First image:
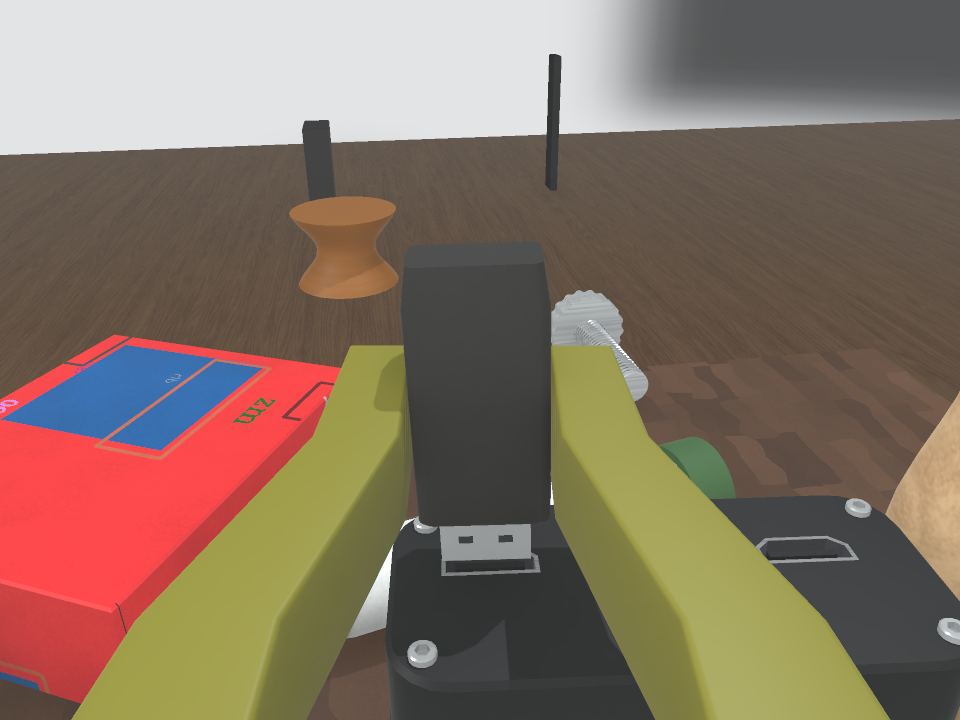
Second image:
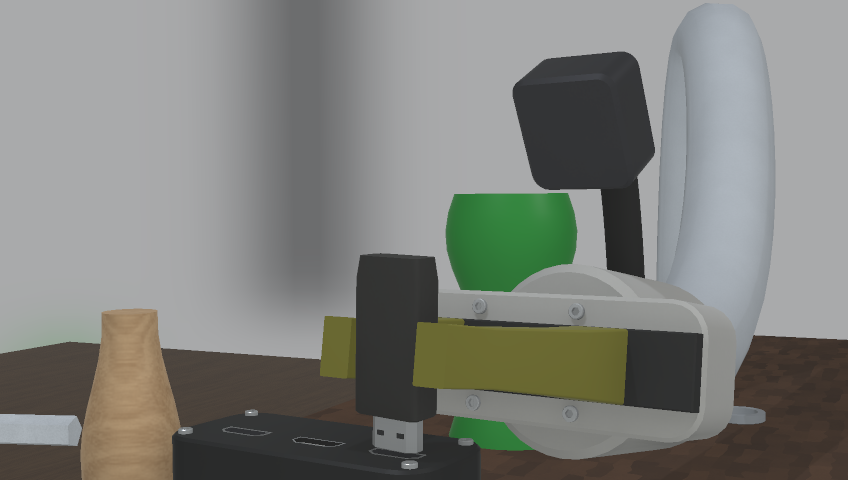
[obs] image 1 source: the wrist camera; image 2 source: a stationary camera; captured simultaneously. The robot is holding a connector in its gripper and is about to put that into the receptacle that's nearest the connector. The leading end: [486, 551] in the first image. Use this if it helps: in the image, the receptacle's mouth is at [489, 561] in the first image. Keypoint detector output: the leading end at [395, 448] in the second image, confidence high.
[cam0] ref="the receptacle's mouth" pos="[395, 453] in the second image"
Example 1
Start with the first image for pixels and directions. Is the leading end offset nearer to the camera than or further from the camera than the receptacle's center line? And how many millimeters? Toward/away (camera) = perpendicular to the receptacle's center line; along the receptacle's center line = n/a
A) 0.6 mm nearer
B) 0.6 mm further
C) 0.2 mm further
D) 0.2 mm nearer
B
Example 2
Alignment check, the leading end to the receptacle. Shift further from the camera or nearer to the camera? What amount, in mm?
nearer, 0.6 mm
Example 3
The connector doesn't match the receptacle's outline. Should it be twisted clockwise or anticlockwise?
anticlockwise
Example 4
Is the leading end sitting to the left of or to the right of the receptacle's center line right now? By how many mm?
left, 0.5 mm
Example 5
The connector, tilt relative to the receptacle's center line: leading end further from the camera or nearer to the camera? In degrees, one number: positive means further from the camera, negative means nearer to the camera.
-0.6
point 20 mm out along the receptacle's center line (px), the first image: [489, 456]
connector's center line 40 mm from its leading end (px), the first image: [476, 321]
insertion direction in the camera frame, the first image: [0.01, 0.90, 0.44]
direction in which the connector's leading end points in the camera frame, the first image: [0.04, 0.90, 0.43]
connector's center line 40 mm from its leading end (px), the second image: [396, 294]
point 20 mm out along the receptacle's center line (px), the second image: [394, 376]
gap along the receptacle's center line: 1.5 mm
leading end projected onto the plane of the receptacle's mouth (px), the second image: [395, 454]
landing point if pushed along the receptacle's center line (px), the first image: [486, 558]
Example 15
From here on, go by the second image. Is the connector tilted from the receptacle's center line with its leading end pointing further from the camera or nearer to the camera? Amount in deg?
further, 1.5 degrees
